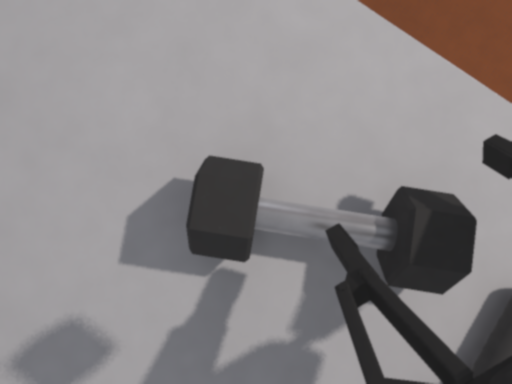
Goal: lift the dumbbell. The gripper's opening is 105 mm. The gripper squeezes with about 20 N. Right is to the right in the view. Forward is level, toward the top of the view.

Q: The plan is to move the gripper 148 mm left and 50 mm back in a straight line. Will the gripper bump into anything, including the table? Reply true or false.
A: false
